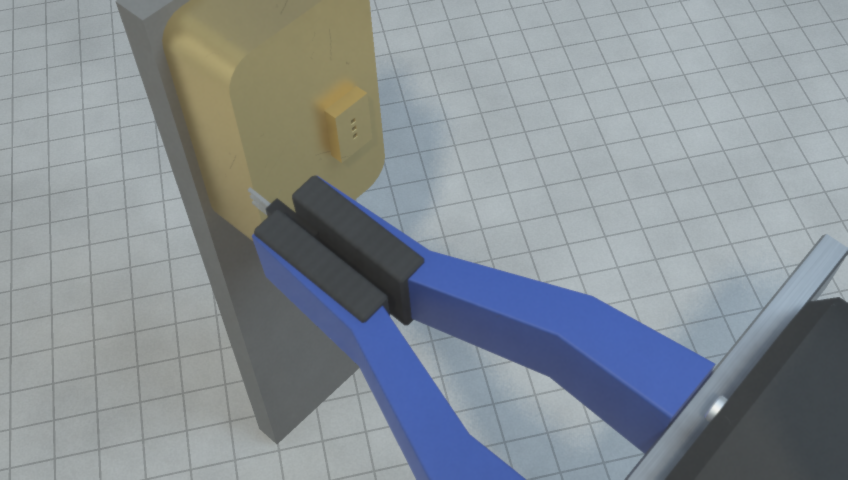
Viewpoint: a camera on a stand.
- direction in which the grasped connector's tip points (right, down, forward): [-0.75, -0.57, 0.34]
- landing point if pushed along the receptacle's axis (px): [239, 186]
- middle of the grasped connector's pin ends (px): [251, 195]
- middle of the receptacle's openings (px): [354, 128]
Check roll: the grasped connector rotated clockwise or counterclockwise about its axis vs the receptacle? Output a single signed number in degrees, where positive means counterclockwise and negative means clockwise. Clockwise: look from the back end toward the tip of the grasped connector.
6
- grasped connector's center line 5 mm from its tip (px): [267, 208]
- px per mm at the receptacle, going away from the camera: 2.3
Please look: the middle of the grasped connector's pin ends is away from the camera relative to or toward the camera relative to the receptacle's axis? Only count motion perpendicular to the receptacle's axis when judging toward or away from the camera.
toward
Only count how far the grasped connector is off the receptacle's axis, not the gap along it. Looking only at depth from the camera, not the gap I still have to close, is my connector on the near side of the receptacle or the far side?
It's on the near side.
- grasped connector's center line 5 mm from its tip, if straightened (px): [267, 207]
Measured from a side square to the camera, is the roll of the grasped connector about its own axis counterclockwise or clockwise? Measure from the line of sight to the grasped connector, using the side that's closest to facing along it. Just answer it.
clockwise
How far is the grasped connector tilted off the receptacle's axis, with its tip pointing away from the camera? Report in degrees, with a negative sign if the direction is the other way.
-6
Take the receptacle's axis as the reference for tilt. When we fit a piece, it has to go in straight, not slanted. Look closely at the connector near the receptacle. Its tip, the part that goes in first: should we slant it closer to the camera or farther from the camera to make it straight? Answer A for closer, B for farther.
B
